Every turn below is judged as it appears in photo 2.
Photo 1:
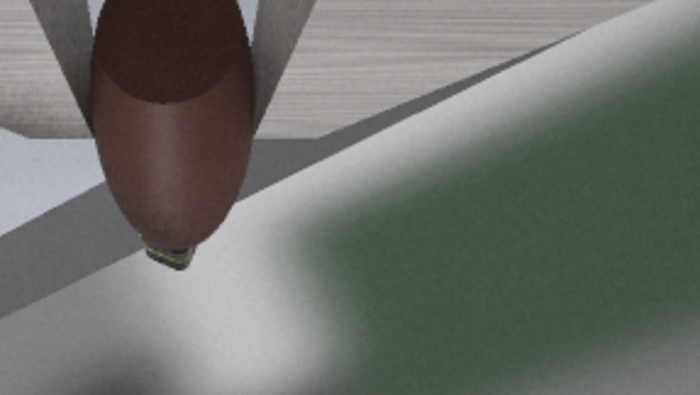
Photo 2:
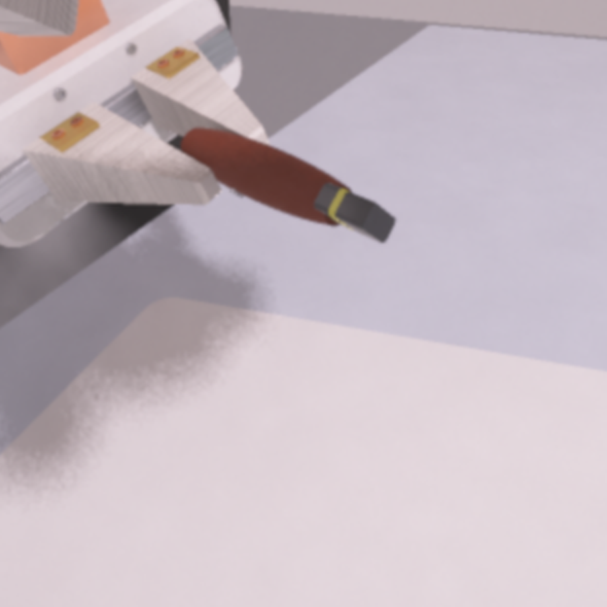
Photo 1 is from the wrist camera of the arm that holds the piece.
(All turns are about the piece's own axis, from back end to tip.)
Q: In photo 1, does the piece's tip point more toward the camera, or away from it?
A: away
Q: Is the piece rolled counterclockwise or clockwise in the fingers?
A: counterclockwise
